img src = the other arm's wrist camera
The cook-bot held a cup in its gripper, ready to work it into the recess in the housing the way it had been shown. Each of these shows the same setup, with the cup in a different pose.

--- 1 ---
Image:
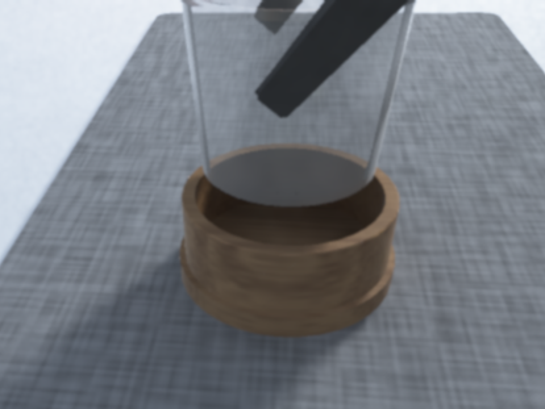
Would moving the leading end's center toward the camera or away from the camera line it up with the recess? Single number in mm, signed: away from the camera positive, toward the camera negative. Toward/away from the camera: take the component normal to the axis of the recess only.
-4
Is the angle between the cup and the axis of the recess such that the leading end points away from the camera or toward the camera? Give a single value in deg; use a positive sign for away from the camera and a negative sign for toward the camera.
0
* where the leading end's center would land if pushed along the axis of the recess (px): x=286, y=184

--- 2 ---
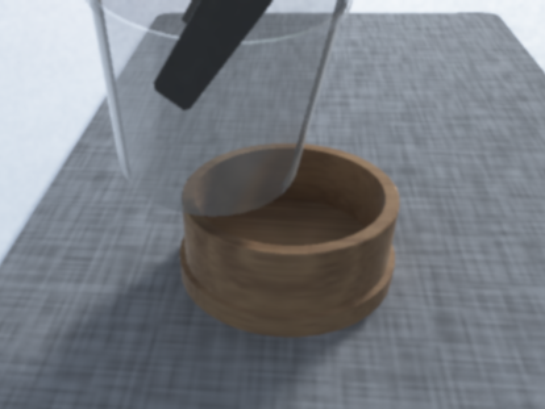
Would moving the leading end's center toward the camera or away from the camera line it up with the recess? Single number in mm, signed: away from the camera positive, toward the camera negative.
2
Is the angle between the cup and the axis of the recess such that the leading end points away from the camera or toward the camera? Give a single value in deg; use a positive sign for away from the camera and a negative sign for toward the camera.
11
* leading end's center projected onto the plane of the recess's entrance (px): x=210, y=194

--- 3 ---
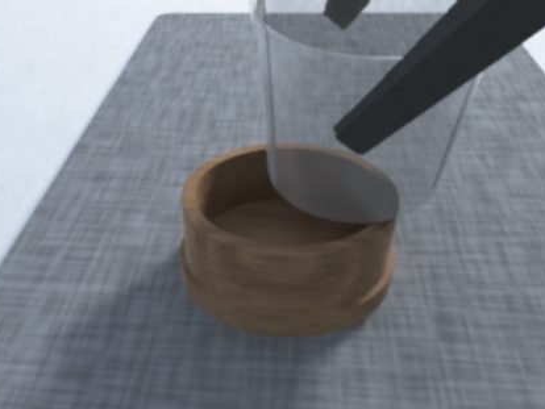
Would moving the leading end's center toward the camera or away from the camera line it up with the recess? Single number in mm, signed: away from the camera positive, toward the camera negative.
-8
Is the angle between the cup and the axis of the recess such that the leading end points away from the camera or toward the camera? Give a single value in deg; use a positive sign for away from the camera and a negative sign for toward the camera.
9
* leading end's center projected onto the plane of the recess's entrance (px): x=351, y=181

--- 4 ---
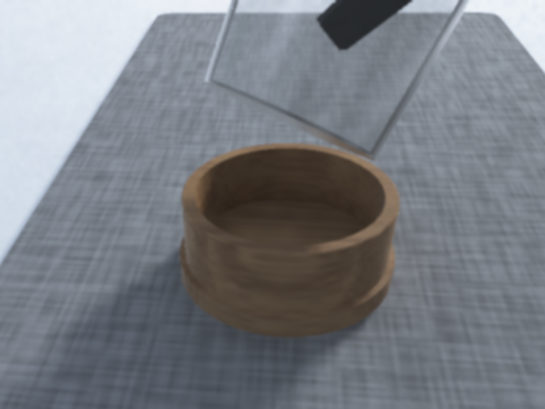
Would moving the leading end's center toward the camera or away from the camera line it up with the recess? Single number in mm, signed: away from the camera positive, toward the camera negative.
2
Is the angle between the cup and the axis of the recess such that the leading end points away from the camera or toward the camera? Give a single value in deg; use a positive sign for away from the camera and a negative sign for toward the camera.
-26
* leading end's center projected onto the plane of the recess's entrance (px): x=285, y=194

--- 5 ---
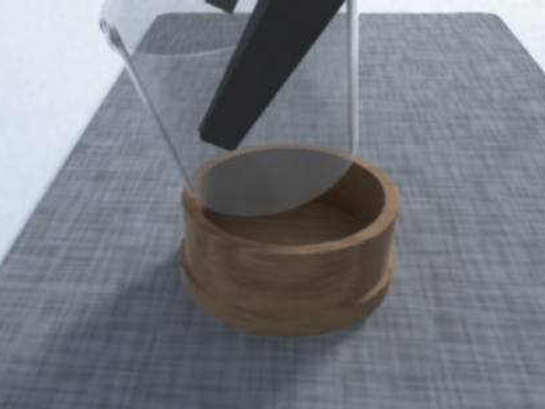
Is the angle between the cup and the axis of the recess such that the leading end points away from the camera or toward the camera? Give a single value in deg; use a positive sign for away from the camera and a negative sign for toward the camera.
12
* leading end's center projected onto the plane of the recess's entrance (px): x=265, y=190

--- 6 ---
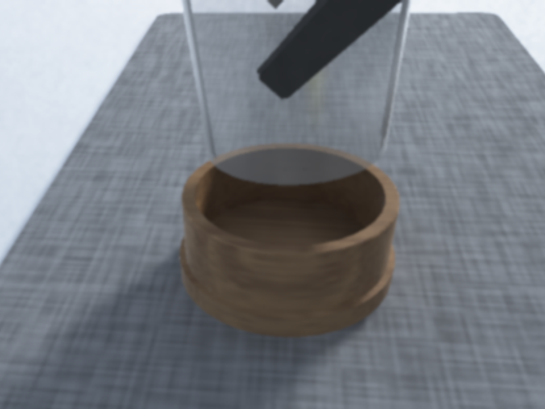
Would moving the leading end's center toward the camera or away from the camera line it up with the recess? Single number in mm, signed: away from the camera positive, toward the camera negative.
-4
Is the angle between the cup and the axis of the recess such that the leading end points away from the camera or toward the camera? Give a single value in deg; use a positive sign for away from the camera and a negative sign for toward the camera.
-3
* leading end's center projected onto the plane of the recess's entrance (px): x=292, y=185

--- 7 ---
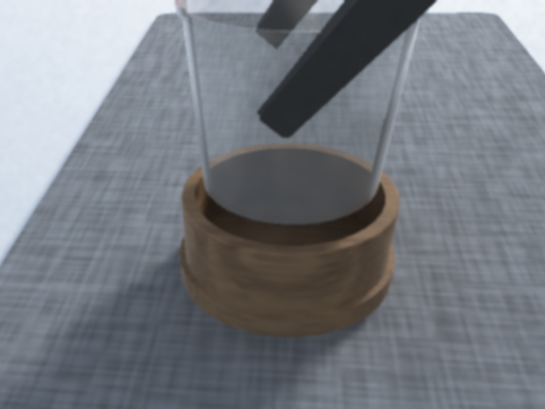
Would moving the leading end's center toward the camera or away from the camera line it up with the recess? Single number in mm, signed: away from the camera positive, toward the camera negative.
0
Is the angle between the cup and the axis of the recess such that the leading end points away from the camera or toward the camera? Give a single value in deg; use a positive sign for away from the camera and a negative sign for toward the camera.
0
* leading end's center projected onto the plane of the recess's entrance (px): x=288, y=191

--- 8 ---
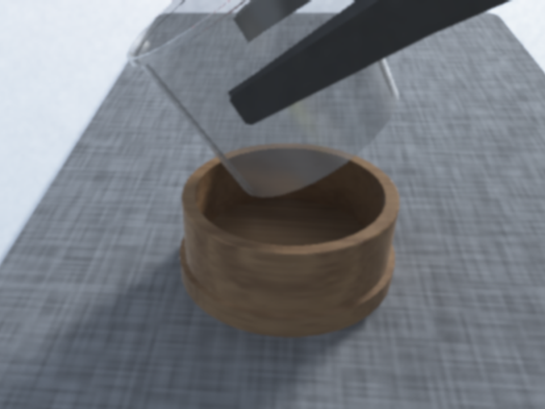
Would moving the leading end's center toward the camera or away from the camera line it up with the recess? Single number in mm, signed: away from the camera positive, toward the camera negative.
-8
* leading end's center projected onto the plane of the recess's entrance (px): x=310, y=179
